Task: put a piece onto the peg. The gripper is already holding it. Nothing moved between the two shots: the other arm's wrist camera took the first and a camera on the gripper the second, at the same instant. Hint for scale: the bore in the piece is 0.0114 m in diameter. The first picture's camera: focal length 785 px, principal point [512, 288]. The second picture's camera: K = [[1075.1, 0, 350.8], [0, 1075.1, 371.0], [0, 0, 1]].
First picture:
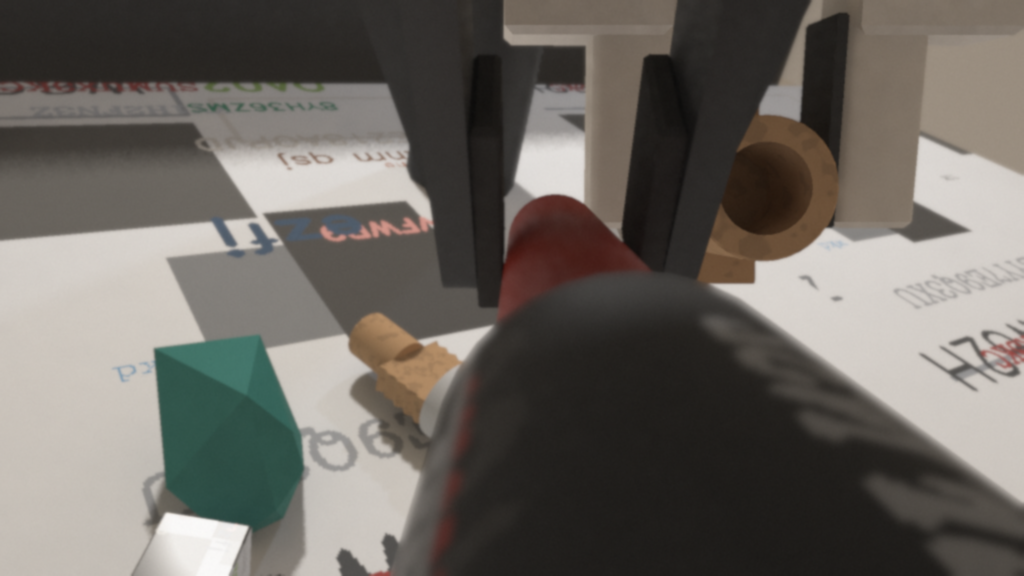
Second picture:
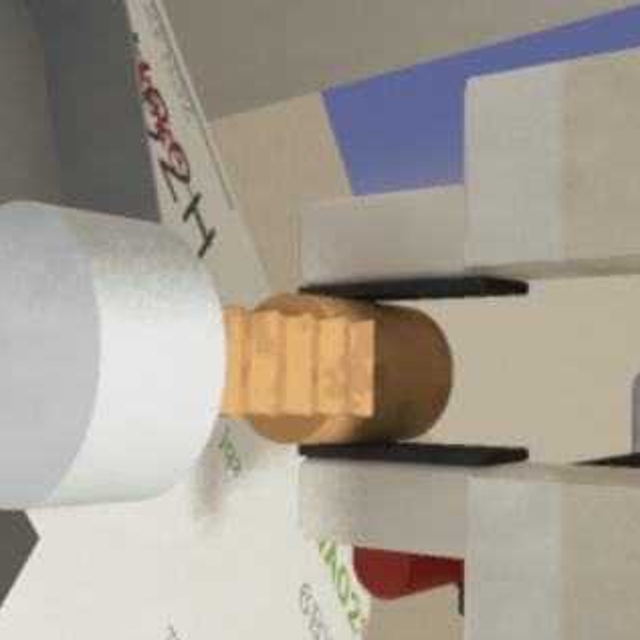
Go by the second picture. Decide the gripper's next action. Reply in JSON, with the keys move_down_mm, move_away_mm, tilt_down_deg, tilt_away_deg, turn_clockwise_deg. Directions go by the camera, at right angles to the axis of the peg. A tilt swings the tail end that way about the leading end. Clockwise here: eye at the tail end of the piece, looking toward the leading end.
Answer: {"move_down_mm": 24.9, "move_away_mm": 9.0, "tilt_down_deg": 1, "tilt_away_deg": -6, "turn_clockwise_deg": 0}
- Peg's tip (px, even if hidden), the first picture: [554, 240]
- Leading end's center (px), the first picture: [765, 188]
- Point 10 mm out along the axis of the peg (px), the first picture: [551, 230]
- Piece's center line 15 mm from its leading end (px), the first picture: [733, 192]
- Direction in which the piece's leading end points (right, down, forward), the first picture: [-0.02, 0.09, -1.00]
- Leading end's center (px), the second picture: [400, 373]
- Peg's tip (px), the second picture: [381, 561]
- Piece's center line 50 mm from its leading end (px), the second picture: [79, 358]
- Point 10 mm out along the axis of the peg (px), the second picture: [338, 570]
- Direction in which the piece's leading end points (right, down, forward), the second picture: [0.66, 0.03, 0.75]
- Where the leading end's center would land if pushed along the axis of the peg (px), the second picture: [419, 374]
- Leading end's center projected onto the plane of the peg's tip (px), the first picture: [778, 191]
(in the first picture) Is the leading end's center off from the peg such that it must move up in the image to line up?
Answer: No
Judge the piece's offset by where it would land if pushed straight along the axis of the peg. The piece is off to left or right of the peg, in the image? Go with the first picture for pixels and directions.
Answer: Right
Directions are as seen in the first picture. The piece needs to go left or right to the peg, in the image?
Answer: Left
